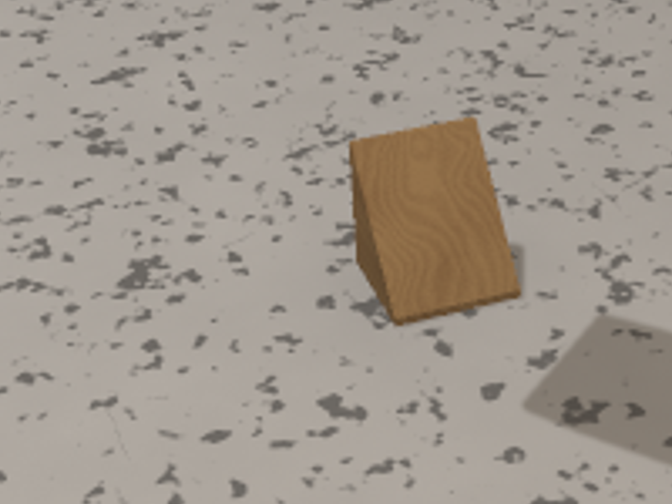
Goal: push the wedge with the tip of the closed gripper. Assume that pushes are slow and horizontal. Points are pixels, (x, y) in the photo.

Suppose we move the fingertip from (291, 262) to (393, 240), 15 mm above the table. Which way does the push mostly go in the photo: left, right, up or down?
right

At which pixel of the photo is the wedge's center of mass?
(429, 229)

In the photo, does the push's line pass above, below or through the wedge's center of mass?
Through it

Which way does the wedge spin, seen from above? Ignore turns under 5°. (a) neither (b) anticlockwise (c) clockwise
a
